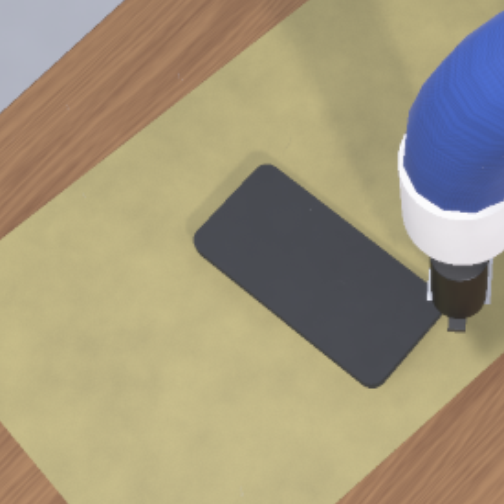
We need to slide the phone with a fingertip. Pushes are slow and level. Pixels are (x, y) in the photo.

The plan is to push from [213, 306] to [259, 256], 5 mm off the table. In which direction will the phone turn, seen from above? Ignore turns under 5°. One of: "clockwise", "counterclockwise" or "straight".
clockwise
